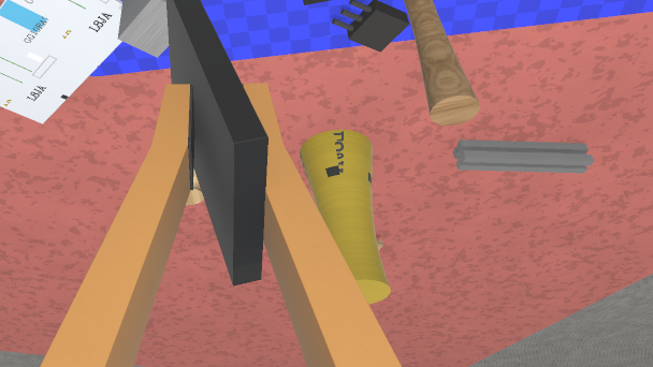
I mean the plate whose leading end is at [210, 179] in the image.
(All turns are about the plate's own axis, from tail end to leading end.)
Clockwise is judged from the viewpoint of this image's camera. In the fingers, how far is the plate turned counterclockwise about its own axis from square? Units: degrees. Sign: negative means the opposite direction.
14.3
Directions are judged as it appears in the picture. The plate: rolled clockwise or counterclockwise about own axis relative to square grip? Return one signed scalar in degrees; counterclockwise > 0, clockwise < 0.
14.3
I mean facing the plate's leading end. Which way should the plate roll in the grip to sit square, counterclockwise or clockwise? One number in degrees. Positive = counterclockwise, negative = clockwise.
14.3
